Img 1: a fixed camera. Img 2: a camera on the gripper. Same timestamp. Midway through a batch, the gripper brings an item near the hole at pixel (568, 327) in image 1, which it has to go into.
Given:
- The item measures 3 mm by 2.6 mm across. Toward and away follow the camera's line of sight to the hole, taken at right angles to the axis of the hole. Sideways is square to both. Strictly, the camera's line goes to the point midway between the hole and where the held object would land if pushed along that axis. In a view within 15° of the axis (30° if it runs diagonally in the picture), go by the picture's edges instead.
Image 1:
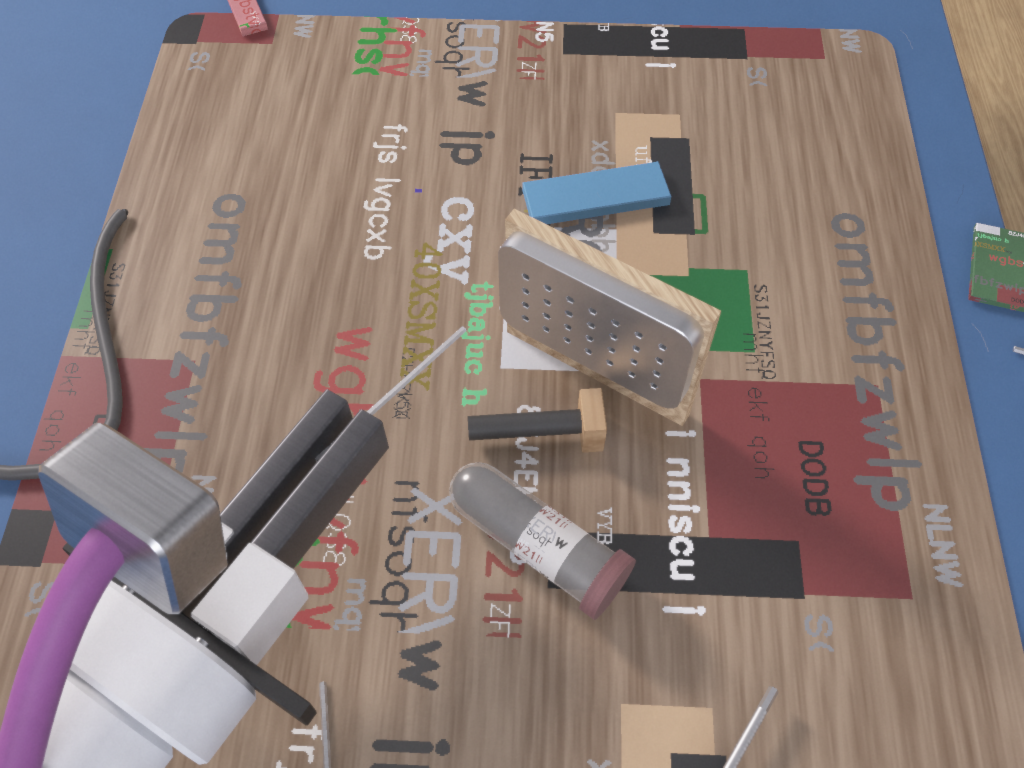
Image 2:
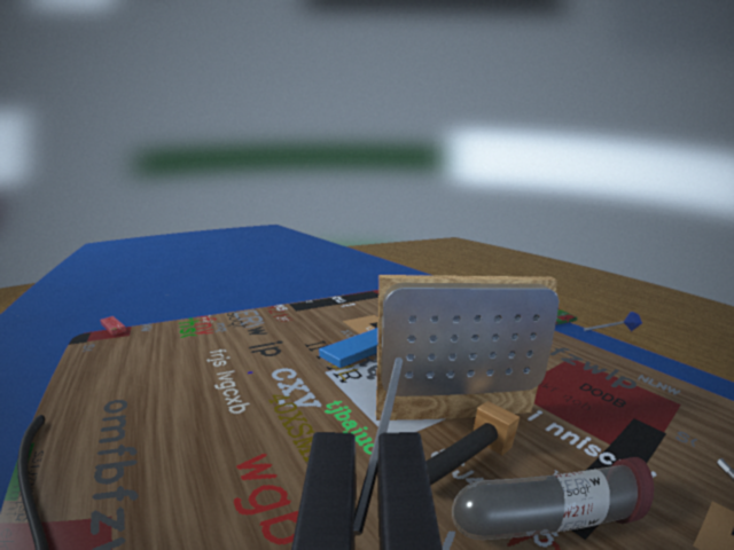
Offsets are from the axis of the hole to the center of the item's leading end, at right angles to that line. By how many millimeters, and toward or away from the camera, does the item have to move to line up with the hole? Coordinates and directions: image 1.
4.4 mm away from the camera.
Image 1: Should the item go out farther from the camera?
Yes
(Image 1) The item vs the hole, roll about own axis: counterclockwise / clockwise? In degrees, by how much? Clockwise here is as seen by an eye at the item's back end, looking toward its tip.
Hard to tell from this view: probably between 33 deg clockwise and 16 deg counterclockwise. A closer look or another angle would help.
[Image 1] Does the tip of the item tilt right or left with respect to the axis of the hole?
right
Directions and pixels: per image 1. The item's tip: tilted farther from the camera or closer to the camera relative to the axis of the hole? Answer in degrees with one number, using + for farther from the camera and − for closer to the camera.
-6
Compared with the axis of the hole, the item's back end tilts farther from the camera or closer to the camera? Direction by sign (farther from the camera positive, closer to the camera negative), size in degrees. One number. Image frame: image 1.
6
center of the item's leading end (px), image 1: (464, 328)
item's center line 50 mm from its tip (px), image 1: (377, 406)
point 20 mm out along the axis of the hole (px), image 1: (544, 359)
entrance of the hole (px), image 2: (452, 356)
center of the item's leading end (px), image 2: (399, 360)
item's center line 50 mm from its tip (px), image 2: (379, 442)
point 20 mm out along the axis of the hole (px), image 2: (461, 375)
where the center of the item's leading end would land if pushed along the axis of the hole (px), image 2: (393, 328)
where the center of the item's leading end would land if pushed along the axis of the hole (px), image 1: (507, 274)
